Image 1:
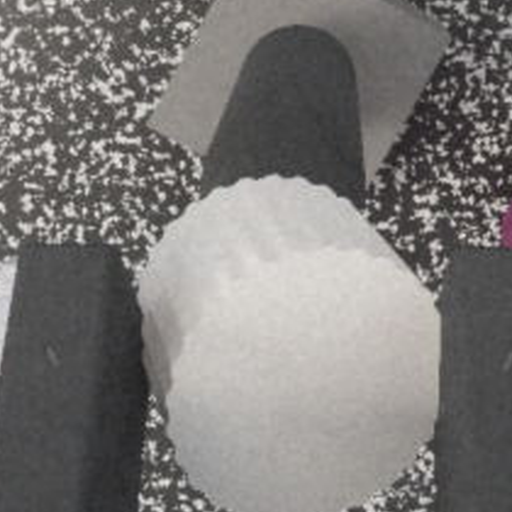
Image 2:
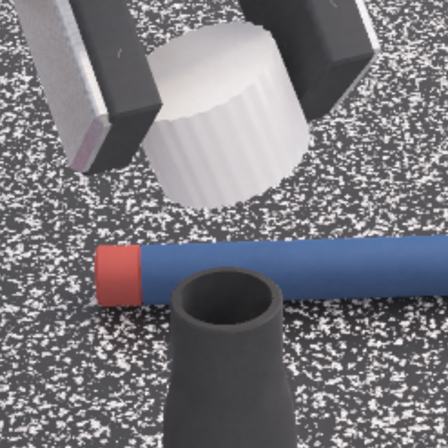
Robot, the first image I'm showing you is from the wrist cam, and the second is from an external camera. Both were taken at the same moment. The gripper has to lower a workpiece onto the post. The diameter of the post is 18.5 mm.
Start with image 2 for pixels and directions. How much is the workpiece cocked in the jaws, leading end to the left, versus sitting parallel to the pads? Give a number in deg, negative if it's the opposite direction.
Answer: -18

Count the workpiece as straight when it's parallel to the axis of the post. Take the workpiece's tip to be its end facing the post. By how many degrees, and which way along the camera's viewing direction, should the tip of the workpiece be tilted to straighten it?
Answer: 3° toward the camera

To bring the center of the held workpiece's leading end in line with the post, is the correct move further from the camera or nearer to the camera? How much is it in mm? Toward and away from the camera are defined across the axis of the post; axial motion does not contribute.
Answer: 5.4 mm further

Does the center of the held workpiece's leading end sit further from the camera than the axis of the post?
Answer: no

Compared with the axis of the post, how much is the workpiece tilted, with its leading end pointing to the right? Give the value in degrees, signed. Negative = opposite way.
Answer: +19

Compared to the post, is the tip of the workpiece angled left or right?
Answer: Right.
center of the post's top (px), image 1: (273, 251)
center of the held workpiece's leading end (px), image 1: (262, 298)
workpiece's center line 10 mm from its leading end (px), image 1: (292, 351)
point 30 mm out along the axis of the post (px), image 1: (257, 362)
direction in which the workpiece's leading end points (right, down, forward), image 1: [-0.31, -0.17, 0.94]
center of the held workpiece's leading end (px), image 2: (234, 158)
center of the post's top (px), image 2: (226, 297)
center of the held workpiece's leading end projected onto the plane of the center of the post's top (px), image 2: (238, 316)
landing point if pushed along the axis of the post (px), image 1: (276, 203)
